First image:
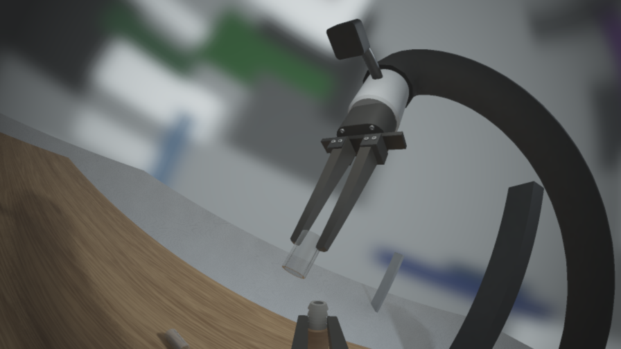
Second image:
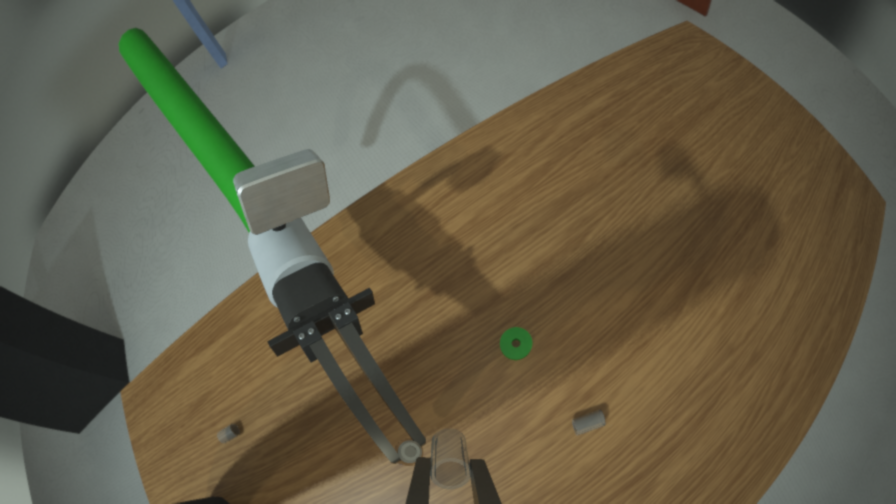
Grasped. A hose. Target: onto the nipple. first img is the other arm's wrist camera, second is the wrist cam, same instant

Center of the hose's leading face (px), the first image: (293, 272)
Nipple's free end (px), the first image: (318, 302)
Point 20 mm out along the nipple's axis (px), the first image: (320, 275)
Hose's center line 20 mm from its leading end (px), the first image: (306, 249)
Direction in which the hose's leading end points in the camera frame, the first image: [-0.45, 0.70, -0.55]
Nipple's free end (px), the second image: (410, 451)
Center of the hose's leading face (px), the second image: (448, 442)
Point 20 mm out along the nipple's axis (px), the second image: (412, 450)
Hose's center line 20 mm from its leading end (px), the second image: (449, 461)
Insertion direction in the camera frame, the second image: [-0.15, 0.57, 0.80]
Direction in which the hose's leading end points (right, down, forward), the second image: [-0.02, 0.04, 1.00]
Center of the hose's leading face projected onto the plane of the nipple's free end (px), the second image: (443, 444)
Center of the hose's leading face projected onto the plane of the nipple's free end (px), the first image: (292, 298)
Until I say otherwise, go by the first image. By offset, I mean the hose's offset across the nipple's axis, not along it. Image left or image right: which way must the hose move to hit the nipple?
Image right
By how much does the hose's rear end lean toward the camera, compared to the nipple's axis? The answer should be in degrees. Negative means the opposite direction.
-24
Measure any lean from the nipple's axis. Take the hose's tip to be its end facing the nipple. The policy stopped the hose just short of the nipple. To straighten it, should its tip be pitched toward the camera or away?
Its tip should be pitched away from the camera.
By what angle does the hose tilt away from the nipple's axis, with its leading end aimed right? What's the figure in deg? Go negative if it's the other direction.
-24
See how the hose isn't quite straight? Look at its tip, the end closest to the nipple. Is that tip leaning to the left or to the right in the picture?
Left
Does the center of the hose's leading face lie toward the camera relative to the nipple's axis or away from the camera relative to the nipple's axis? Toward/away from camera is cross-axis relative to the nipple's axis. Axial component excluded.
Away
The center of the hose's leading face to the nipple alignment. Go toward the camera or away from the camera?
Toward
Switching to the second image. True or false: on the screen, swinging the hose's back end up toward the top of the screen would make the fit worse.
False
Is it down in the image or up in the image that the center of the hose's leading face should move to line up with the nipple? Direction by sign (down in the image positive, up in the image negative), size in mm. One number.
5
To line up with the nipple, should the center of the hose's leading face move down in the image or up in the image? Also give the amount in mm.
5 mm down
